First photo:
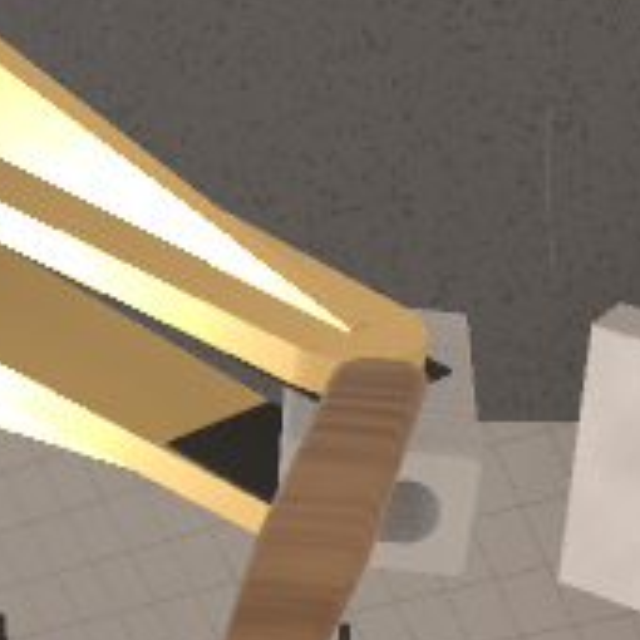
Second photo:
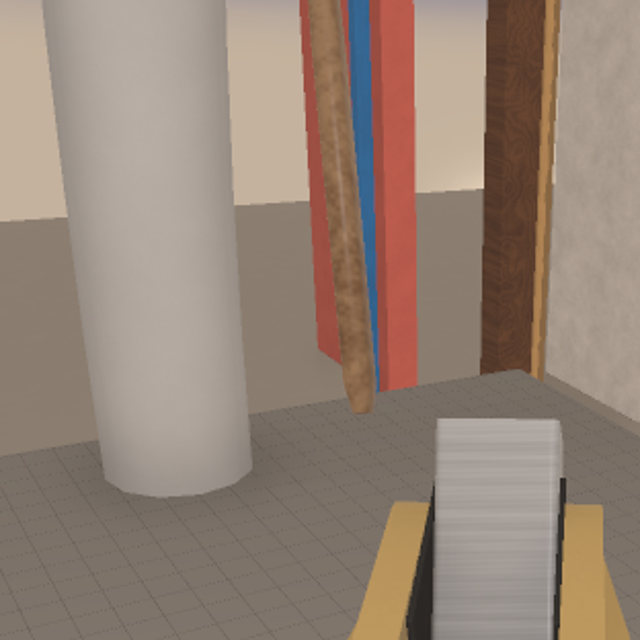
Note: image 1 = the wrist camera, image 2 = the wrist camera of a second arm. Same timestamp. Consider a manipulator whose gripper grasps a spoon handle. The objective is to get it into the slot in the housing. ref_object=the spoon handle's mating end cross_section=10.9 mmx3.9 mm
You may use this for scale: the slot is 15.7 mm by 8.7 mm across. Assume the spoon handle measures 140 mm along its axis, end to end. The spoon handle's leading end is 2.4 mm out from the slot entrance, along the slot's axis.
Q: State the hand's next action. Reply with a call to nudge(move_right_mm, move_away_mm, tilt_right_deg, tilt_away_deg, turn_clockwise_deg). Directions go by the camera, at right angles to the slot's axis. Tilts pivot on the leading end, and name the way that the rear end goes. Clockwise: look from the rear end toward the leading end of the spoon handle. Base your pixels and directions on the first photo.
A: nudge(-1.3, 19.8, 8, 6, 5)
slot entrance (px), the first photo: (375, 509)
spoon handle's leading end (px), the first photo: (385, 368)
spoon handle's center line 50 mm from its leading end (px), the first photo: (309, 556)
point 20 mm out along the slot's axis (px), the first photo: (376, 600)
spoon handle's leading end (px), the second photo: (363, 413)
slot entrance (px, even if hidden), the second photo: (504, 433)
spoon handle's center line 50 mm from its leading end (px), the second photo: (328, 43)
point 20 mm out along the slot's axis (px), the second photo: (506, 294)
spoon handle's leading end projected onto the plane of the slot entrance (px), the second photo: (362, 430)
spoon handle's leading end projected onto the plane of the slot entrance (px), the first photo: (384, 358)
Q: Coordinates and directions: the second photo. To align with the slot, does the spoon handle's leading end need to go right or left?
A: right
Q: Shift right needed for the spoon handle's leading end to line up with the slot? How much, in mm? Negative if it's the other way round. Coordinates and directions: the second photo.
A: 20
